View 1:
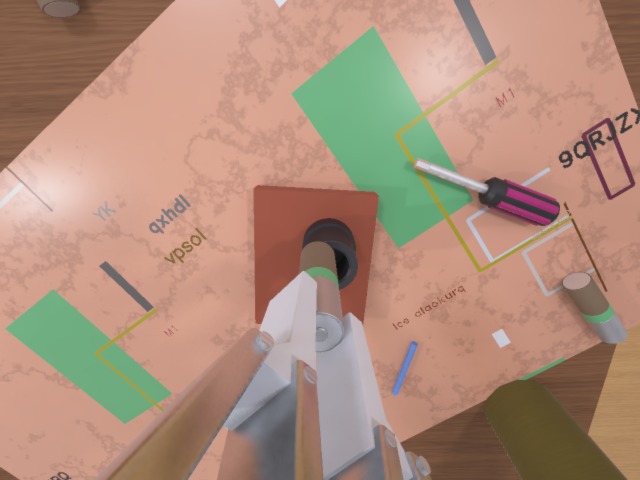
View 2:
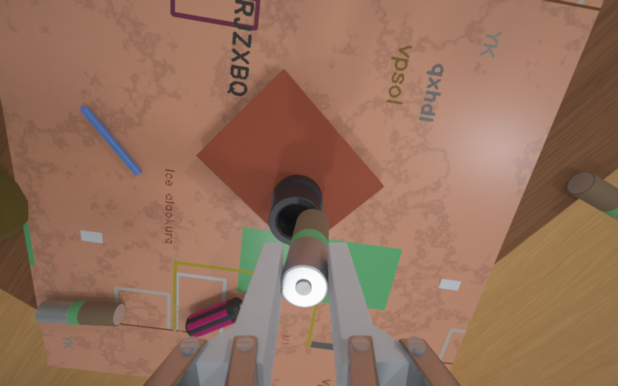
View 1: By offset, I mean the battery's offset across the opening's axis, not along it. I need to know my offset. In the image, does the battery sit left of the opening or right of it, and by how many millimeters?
Left of it, 8 mm
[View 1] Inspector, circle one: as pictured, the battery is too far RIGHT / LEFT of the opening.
Left
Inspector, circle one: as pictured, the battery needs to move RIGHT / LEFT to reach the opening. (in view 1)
Right
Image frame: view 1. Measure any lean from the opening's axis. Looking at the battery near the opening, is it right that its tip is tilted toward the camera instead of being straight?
Yes
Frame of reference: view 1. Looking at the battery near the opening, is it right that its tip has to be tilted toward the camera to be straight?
No
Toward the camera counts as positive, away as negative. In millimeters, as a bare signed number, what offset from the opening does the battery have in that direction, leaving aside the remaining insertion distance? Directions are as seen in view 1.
8
